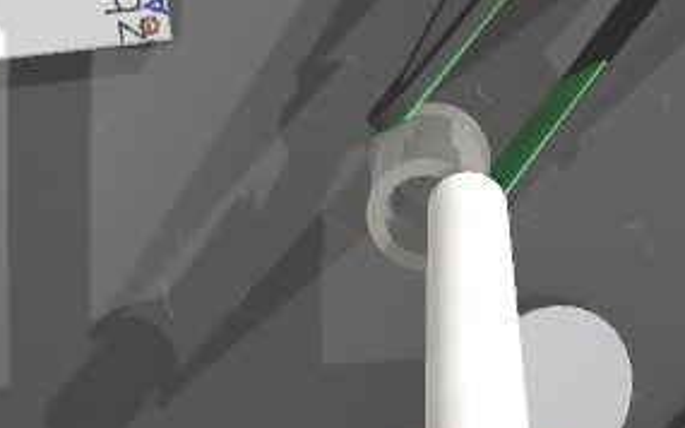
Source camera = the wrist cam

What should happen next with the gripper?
Swing the gripped pipe's back end 7° toward the viewer, pivoting on its tip. Move the gripped pipe 6.6 mm to the left and 3.4 mm away from the viewer. Then push it straight in.
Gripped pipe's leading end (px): [467, 208]
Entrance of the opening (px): [425, 215]
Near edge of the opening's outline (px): [426, 175]
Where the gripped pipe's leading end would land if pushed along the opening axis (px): [467, 197]
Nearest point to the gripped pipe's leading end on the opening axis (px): [424, 227]
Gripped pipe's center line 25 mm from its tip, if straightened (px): [467, 268]
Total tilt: 7°
